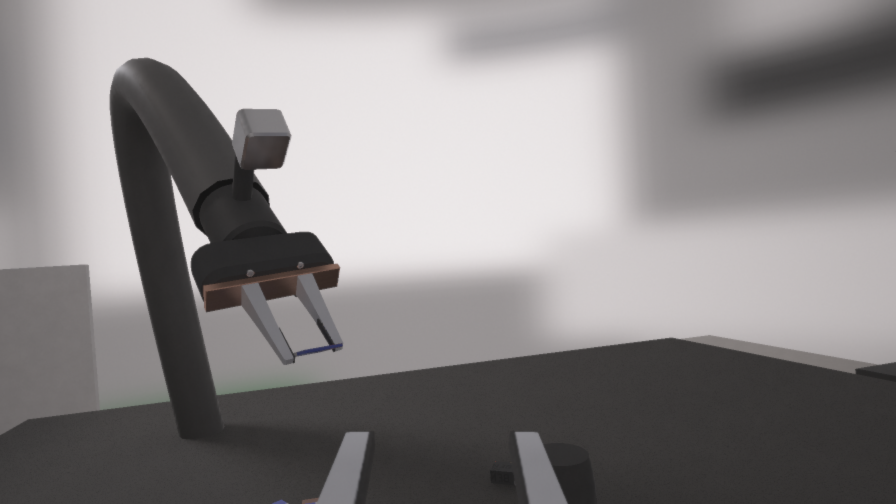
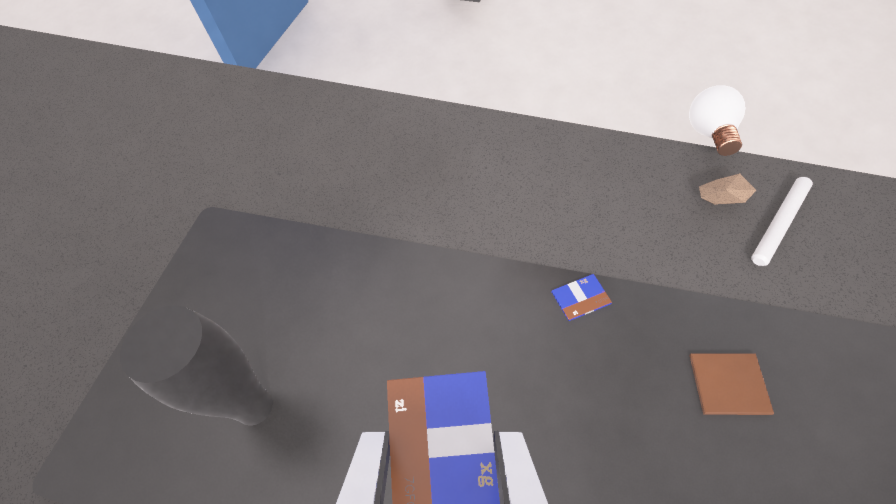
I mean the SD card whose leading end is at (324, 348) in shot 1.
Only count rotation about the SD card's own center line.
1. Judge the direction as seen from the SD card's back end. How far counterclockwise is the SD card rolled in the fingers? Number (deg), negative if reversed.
4
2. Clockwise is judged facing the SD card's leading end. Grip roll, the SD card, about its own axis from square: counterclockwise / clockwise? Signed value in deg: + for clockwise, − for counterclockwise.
4
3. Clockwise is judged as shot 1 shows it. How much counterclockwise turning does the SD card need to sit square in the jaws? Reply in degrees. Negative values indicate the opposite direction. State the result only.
4
